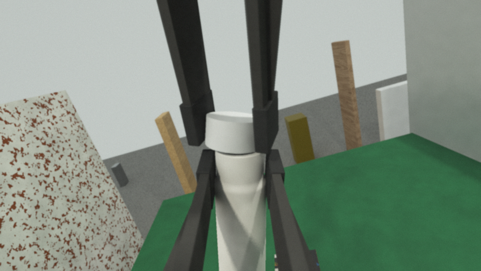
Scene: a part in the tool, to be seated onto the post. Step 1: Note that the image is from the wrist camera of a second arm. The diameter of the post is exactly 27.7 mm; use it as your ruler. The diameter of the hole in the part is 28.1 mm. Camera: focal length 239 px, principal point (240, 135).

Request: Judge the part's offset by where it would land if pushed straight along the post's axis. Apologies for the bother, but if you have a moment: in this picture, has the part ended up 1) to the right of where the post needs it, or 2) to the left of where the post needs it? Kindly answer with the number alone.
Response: 2
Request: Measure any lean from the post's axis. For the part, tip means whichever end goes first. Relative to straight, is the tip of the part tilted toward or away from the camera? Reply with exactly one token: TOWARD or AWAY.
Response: TOWARD
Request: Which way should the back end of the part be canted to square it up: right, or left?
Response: It should be canted left.
